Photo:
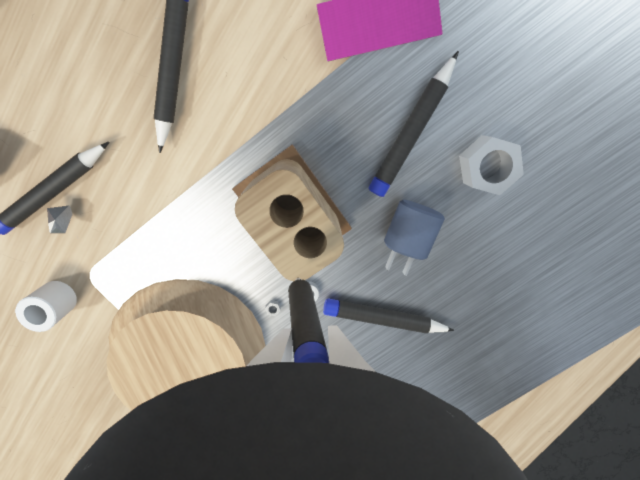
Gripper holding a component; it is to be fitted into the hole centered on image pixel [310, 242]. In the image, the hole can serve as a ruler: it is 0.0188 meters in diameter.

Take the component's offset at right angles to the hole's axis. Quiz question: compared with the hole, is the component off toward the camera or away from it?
Away from it
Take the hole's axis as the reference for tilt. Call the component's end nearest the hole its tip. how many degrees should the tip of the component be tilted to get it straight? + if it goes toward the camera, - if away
+6°
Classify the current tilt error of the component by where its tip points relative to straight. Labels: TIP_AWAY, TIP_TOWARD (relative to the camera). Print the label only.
TIP_AWAY
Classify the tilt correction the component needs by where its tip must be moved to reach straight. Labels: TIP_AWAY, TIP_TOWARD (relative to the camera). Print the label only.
TIP_TOWARD
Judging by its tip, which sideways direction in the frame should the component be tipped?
Right
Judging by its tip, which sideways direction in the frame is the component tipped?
Left
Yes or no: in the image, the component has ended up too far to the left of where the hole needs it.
Yes
